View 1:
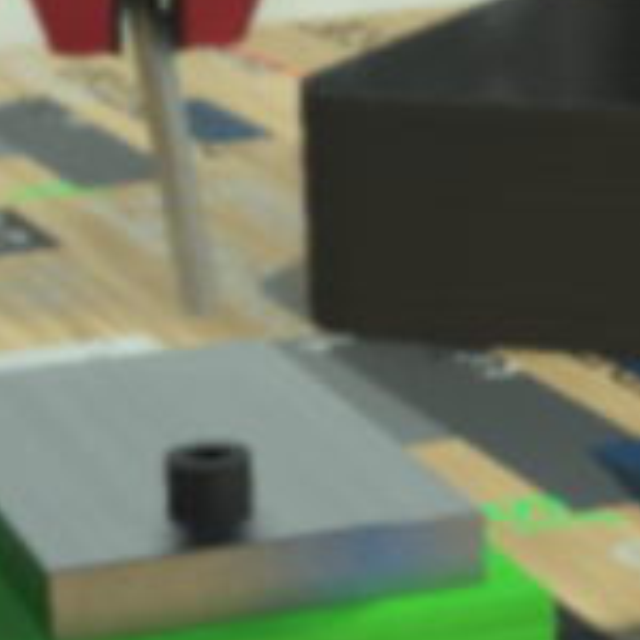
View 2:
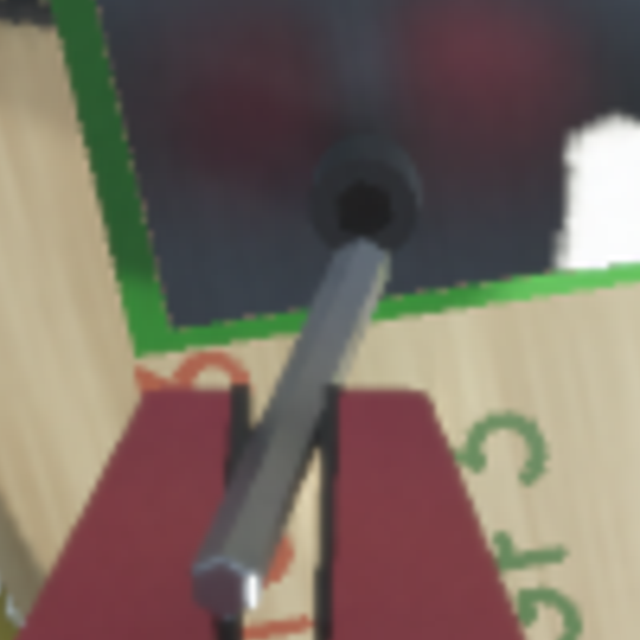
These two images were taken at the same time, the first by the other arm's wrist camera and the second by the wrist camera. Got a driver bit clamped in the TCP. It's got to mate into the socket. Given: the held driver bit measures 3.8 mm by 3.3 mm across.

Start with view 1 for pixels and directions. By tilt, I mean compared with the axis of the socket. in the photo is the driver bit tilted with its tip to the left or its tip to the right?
right
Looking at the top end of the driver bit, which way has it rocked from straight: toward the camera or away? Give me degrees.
Toward the camera, 2°
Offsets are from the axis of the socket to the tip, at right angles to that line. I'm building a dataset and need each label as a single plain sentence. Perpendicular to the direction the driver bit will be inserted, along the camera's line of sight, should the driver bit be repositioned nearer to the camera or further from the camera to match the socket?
It should be repositioned nearer to the camera.
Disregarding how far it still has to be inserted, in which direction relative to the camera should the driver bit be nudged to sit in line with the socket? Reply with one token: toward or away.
toward
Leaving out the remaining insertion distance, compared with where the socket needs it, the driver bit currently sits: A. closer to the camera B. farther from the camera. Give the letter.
B
